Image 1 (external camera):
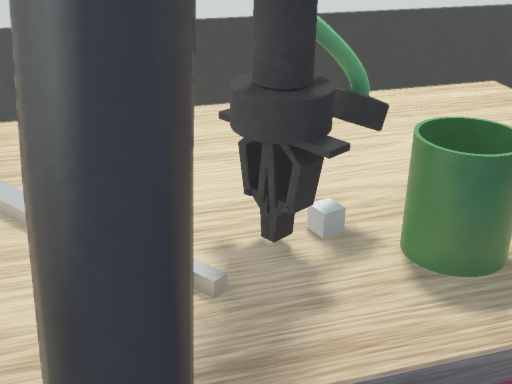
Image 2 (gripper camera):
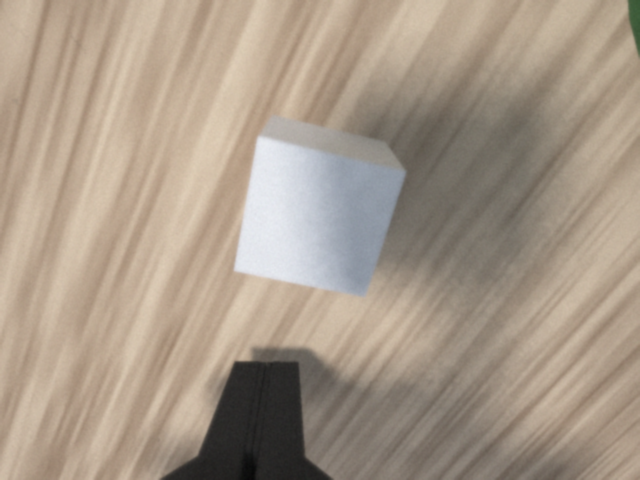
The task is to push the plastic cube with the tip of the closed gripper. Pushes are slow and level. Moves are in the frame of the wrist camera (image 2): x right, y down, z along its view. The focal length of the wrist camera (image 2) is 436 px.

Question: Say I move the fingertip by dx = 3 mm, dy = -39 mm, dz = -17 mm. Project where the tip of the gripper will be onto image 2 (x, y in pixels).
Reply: [270, 223]

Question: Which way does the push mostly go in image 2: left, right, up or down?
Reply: up

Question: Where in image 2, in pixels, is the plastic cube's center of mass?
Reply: [316, 200]

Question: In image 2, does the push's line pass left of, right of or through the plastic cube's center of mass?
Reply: Left of it

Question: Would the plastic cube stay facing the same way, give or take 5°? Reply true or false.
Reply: false
